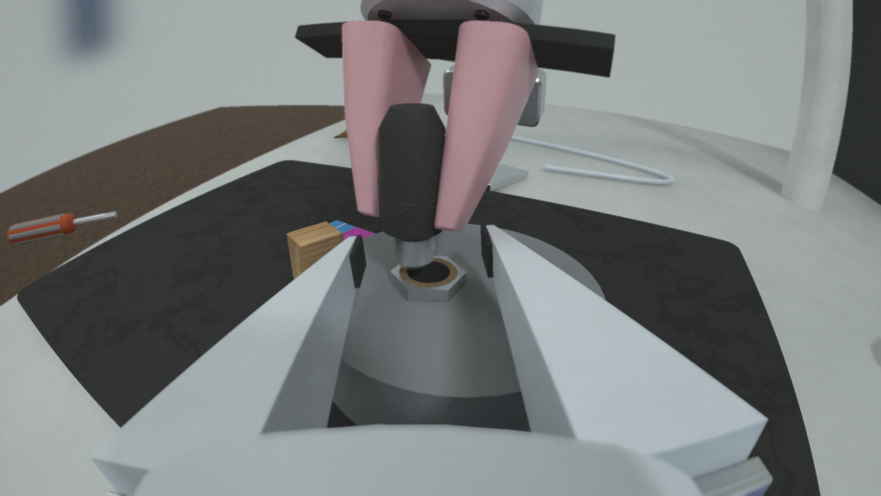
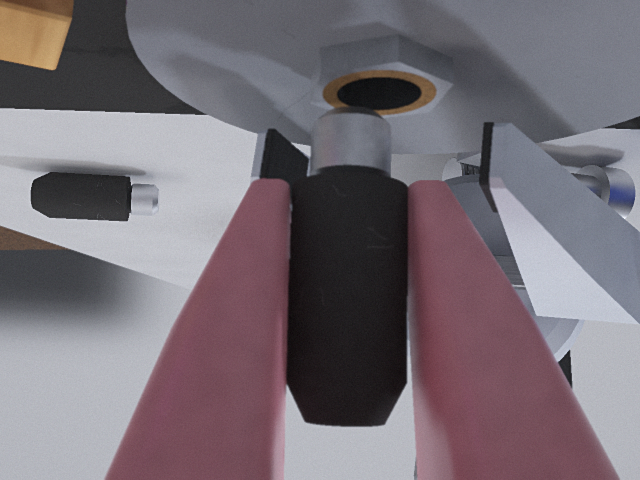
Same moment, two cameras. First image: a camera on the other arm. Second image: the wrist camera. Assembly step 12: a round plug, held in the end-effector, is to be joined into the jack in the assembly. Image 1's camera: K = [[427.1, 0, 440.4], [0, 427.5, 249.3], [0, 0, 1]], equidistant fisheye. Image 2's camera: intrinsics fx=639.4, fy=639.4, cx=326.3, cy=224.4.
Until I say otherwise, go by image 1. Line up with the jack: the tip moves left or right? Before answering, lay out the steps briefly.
Tip at (413, 262), jack at (428, 271)
Gap along the axis ≈ 3.8 mm
Pushed straight in, it lands at (413, 271)
Its miss has a component of 14.7 px left
Scale that way ≈ 2.74 px/mm
Offset = 14.7 / 2.74 = 5.4 mm
Final answer: Right
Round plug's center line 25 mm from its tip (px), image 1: (412, 196)
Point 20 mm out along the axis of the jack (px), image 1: (429, 221)
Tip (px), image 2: (351, 116)
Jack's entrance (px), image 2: (379, 94)
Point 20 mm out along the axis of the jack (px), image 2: (379, 198)
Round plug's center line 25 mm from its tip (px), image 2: (348, 247)
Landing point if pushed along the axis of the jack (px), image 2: (351, 97)
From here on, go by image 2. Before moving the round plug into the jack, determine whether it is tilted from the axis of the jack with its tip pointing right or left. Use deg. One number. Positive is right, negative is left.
1
